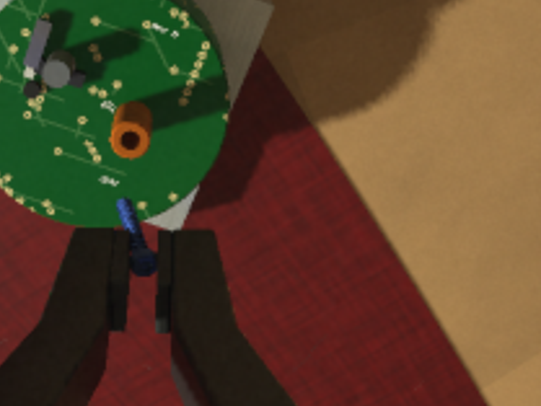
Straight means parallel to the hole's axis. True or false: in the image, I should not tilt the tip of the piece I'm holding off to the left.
True

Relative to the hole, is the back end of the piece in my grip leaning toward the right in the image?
Yes

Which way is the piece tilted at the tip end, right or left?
Left

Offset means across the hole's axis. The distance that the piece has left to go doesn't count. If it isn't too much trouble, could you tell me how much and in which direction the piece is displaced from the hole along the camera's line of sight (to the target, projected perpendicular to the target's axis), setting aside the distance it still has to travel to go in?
3.9 mm away from the camera

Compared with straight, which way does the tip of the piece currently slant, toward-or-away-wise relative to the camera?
Toward the camera

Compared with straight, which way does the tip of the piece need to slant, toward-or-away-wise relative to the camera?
Away from the camera

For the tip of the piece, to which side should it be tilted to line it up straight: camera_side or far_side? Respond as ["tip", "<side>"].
["tip", "far_side"]
